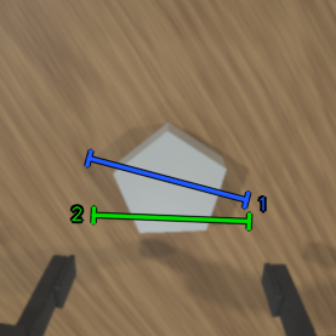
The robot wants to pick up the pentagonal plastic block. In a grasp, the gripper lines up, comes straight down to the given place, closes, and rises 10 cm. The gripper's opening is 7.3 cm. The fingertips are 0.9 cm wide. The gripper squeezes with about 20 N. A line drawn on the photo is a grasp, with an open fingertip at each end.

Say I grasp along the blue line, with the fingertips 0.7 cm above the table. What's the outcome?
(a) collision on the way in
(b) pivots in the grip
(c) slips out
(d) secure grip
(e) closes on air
d
